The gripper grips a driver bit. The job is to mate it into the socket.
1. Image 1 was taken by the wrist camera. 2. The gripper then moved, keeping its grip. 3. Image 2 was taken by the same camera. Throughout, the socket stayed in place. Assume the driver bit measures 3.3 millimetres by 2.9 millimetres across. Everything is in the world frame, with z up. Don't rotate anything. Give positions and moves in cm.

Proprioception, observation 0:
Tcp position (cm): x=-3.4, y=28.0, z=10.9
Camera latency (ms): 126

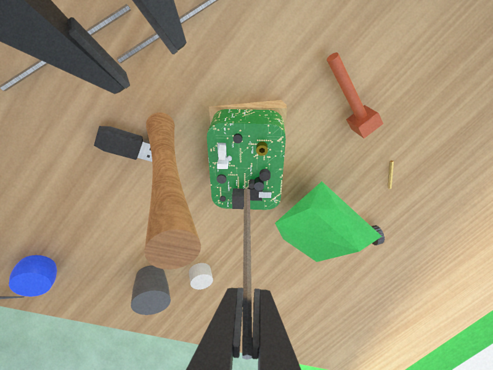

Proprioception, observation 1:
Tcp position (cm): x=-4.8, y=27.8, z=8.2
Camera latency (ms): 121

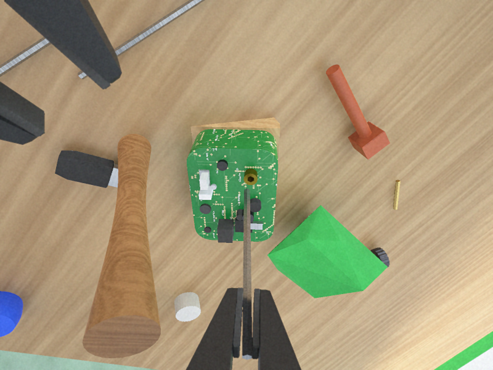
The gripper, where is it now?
x=-4.8, y=27.8, z=8.2
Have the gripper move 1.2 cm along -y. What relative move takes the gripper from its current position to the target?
x=0.0, y=-1.2, z=0.0
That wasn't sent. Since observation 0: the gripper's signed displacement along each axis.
x=-1.4, y=-0.2, z=-2.7
